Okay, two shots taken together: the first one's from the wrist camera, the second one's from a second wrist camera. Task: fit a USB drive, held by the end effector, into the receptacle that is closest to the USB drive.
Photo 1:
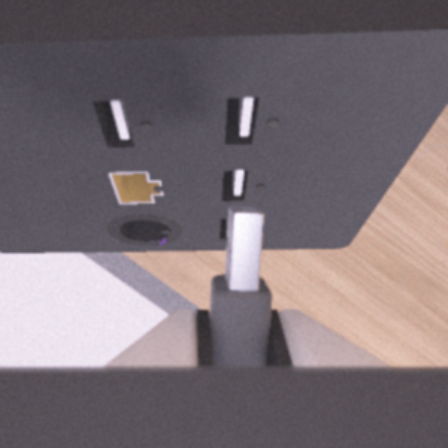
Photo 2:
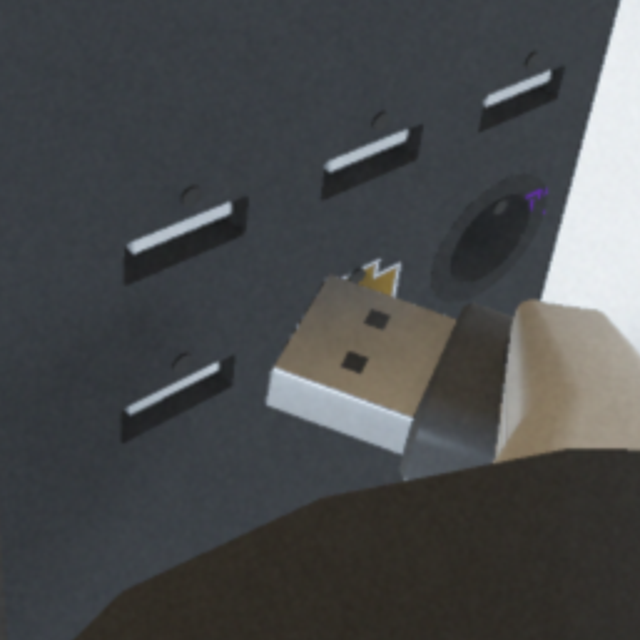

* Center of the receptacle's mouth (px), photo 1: (240, 122)
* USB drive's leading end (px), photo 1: (245, 209)
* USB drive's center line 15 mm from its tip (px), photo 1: (239, 300)
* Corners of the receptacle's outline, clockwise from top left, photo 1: (227, 97), (259, 96), (252, 144), (224, 145)
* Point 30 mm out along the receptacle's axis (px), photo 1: (244, 299)
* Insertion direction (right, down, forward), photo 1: [0.00, -0.98, 0.20]
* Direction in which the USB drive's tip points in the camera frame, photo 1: [0.03, -0.94, -0.33]
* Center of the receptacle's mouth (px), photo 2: (187, 239)
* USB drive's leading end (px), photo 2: (297, 336)
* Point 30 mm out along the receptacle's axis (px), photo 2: (406, 464)
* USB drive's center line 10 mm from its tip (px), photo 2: (410, 377)
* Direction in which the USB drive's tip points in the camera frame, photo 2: [-0.94, -0.33, 0.04]
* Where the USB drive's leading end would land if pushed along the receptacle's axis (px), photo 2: (195, 232)
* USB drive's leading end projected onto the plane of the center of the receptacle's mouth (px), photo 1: (243, 125)
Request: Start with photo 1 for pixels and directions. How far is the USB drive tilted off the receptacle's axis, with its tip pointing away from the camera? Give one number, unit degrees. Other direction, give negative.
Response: -31
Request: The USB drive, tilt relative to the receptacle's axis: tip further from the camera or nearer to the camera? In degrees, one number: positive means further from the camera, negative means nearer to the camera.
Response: -31
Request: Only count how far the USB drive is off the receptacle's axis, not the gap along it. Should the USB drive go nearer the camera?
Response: Yes
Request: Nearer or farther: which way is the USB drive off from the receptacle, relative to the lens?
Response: Farther
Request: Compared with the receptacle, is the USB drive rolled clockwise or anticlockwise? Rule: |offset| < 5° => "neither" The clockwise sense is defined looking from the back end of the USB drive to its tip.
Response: neither
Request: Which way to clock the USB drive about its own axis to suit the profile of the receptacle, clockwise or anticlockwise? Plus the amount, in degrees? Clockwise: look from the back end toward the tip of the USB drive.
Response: 2° anticlockwise
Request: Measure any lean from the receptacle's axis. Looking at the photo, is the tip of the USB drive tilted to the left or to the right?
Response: To the right.
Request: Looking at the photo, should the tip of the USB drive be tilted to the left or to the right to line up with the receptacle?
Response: To the left.
